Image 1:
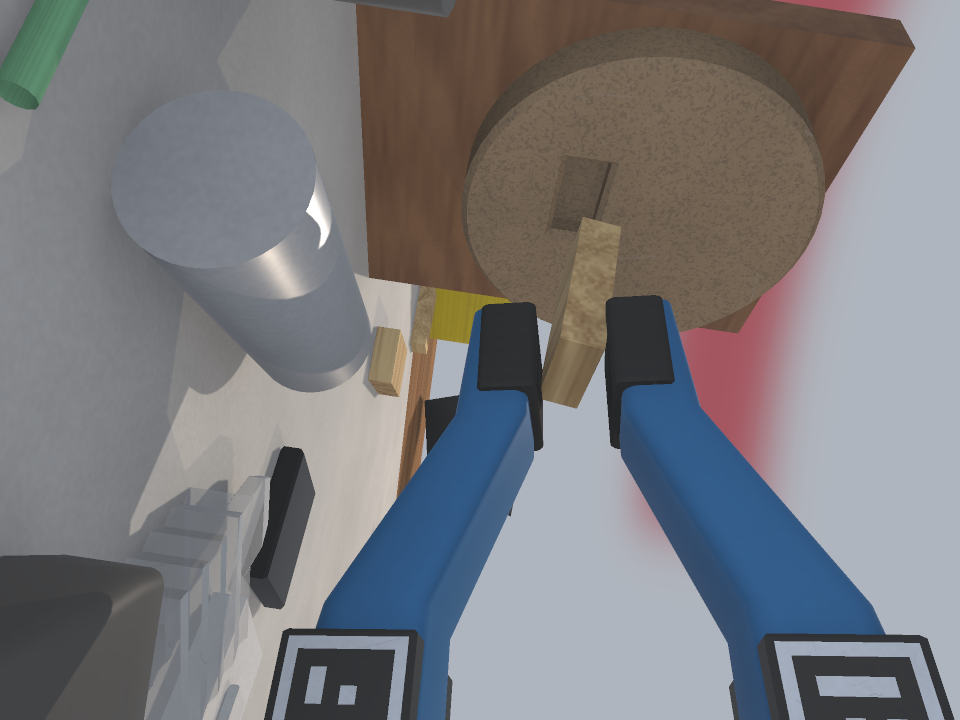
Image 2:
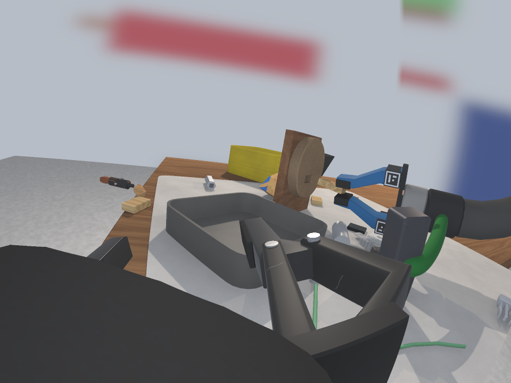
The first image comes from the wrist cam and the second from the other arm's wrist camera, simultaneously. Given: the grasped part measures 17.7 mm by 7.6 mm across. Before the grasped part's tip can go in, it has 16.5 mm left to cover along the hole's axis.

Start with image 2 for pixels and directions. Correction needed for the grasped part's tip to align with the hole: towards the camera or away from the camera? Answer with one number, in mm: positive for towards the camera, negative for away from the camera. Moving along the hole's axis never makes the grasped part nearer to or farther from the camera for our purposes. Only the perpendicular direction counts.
-0.5

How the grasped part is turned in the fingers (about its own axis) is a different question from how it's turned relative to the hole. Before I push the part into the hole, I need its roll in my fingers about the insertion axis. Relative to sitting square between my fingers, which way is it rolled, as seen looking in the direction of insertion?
Clockwise

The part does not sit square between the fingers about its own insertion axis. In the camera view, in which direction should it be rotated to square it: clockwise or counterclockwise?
Counterclockwise

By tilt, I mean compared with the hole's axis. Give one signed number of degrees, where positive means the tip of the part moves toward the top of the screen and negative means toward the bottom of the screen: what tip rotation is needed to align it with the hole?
-6

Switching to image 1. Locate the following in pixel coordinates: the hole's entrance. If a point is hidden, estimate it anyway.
[579, 201]

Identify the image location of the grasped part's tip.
[589, 255]

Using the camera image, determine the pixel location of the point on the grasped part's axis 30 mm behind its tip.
[570, 368]

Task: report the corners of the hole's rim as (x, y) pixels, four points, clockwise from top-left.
[567, 160], [611, 167], [590, 237], [550, 231]

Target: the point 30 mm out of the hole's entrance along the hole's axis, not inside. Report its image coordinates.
[575, 302]

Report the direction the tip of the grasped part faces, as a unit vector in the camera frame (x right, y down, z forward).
[0.21, -0.75, 0.62]

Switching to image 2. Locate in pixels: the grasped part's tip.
[320, 181]

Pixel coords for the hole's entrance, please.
[308, 179]

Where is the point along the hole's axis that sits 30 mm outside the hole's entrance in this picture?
[330, 186]

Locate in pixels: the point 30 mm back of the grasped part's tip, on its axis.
[342, 190]

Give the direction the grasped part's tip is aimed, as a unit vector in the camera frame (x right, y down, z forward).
[-0.75, -0.37, 0.55]

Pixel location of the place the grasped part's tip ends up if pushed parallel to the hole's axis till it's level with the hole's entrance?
[308, 177]

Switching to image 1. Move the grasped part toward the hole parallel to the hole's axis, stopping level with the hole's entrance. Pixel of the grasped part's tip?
[590, 202]

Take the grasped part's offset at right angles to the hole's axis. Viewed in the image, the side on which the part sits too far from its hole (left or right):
Right

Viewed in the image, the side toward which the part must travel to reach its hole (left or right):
Left

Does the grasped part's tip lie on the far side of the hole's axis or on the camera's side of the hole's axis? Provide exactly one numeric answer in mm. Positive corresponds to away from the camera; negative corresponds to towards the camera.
0.3
